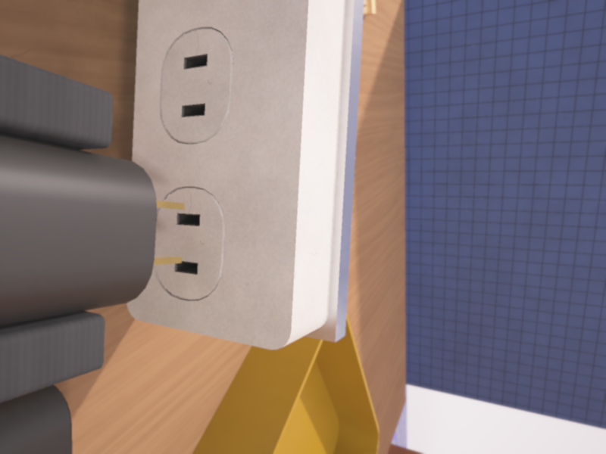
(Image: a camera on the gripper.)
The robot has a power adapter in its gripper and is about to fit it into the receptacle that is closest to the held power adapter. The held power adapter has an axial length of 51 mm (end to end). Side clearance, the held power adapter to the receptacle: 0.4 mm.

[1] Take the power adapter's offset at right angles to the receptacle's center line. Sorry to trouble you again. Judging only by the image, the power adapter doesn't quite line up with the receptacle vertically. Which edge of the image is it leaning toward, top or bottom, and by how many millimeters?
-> Top, 2.9 mm

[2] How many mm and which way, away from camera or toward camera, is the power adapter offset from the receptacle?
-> 3.8 mm toward the camera.

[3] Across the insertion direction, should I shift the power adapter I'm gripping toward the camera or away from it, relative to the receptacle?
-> I should shift it away from the camera.
